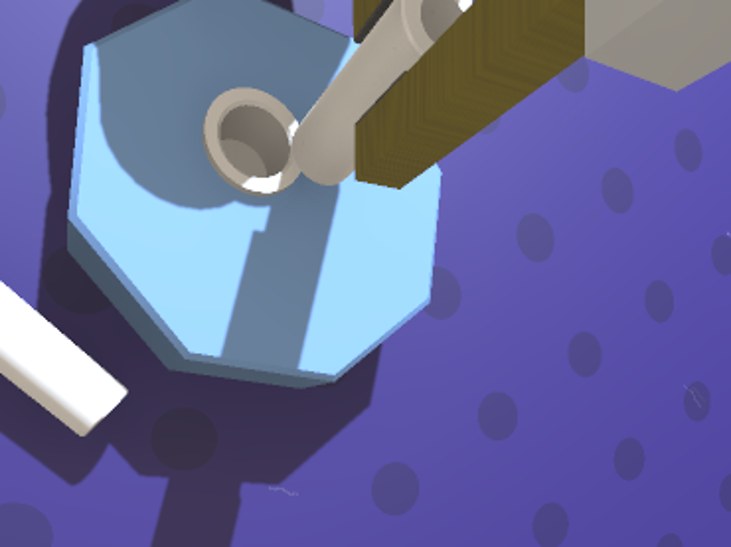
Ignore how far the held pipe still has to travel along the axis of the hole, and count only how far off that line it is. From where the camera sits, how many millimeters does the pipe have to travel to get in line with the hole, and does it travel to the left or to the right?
17 mm, to the left

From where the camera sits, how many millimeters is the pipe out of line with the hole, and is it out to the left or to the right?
17 mm, to the right
